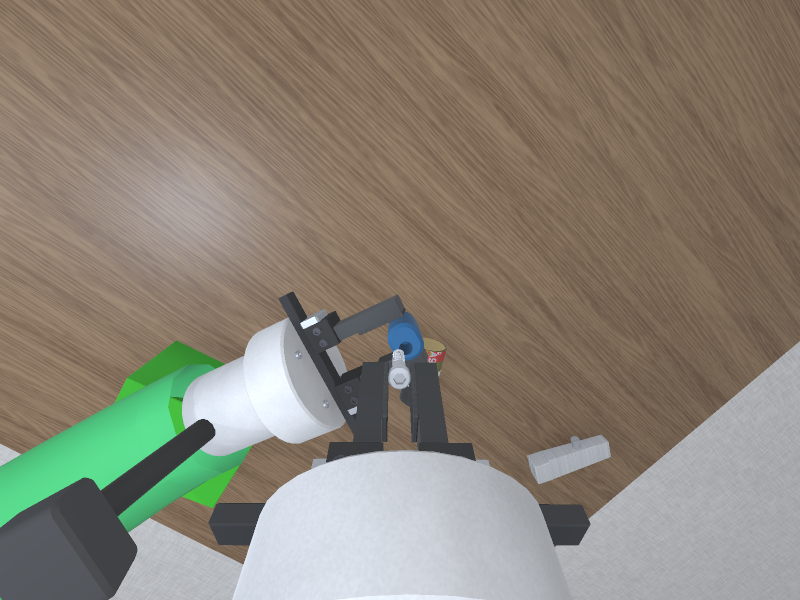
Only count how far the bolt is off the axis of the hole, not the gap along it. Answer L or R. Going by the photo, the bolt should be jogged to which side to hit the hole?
R
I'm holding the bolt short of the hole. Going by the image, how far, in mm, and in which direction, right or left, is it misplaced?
4.2 mm, left
